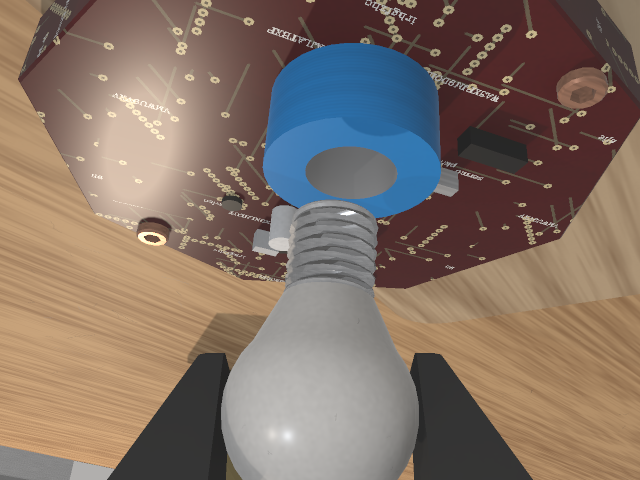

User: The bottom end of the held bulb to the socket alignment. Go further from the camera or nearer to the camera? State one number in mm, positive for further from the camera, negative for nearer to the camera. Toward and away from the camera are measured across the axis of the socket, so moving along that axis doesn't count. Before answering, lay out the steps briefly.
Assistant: Leading end at [334, 220], socket at [351, 174]
Gap along the axis ≈ 9.0 mm
Pushed straight in, it lands at [337, 166]
Its miss has a component of 7.1 px nearer to the camera
Scale that way ≈ 4.0 px/mm
Offset = 7.1 / 4.0 = 1.8 mm
Final answer: 1.8

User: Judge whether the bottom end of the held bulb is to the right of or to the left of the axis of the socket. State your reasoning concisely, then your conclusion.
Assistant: Leading end at [334, 220], socket at [351, 174]
Gap along the axis ≈ 9.0 mm
Pushed straight in, it lands at [337, 166]
Its miss has a component of 13.8 px to the left
Scale that way ≈ 6.96 px/mm
Offset = 13.8 / 6.96 = 2.0 mm
Final answer: left
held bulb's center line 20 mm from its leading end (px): [323, 362]
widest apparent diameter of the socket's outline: 92 px
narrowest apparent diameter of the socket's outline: 52 px
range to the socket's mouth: 9.7 cm
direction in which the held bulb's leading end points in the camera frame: [0.08, -0.88, 0.48]
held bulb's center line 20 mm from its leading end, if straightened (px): [326, 362]
